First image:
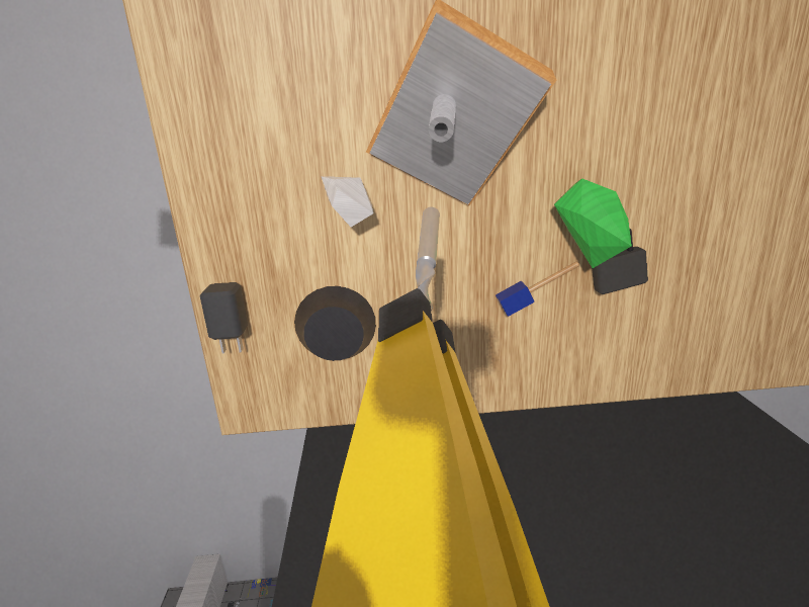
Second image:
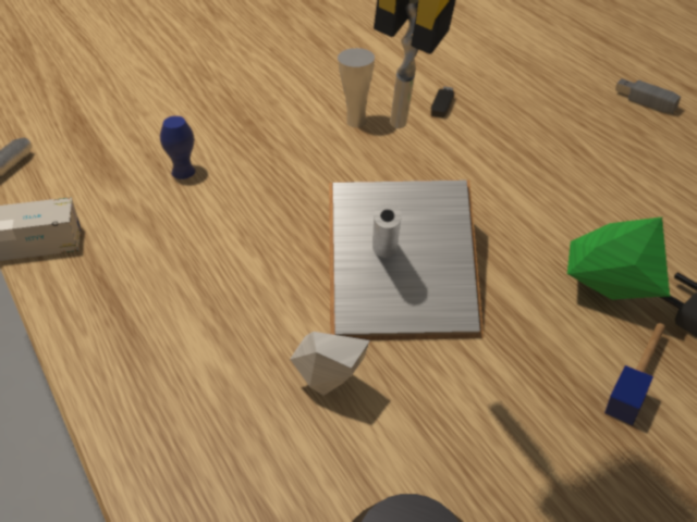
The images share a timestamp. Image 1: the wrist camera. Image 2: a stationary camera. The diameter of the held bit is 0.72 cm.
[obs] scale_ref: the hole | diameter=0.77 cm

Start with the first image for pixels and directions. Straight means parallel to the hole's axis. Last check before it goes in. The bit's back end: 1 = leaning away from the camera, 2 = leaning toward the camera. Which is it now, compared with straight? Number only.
1
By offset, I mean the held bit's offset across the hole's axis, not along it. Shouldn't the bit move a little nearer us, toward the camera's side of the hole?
Yes
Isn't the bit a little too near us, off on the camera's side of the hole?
No
